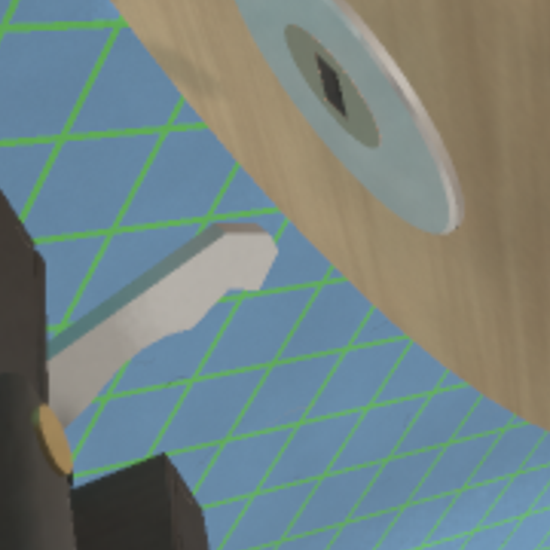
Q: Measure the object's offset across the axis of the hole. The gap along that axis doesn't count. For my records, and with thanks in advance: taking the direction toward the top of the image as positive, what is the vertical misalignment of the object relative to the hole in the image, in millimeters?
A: -6.9 mm
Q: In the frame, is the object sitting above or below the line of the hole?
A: Below
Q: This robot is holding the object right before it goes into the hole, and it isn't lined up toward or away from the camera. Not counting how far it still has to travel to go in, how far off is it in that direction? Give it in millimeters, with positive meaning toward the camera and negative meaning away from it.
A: +1.5 mm
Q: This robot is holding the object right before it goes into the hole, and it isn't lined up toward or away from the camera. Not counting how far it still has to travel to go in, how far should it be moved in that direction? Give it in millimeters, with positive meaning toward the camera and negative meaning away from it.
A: -1.5 mm
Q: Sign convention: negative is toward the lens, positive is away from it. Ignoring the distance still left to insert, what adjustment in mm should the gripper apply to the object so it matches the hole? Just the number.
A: 1.5
